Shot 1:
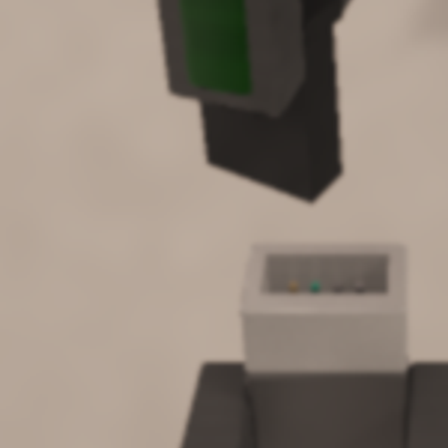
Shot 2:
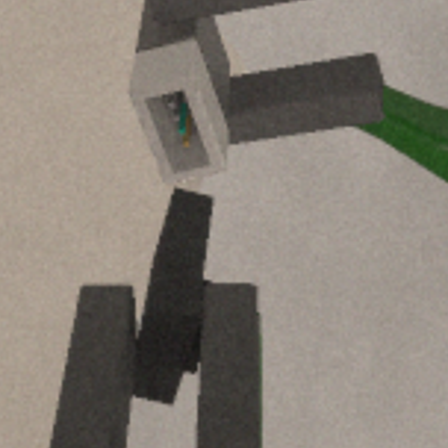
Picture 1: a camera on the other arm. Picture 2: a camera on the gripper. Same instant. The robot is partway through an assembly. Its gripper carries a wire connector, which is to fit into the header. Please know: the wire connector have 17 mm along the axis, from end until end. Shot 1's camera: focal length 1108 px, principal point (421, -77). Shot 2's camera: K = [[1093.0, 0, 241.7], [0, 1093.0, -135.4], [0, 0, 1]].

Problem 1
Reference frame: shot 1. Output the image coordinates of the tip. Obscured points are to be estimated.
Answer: (274, 172)

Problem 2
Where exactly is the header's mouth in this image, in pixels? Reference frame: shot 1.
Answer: (325, 273)

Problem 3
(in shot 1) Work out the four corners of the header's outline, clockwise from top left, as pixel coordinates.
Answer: (265, 253), (389, 253), (387, 294), (258, 294)

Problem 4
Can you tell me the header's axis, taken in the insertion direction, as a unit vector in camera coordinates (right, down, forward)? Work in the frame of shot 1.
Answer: [0.00, 0.88, 0.48]

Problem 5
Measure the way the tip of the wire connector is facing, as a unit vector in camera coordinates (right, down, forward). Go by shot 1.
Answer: [0.02, 0.91, 0.42]

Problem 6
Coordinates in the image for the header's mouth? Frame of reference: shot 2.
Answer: (178, 132)

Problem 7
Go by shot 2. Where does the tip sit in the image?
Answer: (183, 226)

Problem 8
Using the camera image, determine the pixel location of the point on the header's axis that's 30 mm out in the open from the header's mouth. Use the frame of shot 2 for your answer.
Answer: (159, 329)

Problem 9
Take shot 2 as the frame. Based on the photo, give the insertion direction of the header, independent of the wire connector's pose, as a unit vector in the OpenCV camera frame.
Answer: [0.01, -0.39, 0.92]

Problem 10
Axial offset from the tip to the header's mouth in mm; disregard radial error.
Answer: 12.0 mm

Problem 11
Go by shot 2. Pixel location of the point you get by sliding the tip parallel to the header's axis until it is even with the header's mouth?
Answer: (188, 157)

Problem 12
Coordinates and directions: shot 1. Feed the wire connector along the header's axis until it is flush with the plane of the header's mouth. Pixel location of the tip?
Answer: (283, 274)

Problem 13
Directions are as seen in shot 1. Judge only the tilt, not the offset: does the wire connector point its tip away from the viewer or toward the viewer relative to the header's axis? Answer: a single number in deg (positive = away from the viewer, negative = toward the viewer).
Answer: -4

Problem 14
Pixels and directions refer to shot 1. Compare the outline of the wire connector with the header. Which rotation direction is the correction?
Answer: Counterclockwise

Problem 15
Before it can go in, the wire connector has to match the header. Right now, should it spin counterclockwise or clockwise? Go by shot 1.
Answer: counterclockwise

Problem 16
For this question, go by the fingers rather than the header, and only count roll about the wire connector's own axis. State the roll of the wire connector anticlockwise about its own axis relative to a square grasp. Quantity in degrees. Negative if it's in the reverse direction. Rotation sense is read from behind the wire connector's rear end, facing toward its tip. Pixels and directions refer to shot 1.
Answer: -15
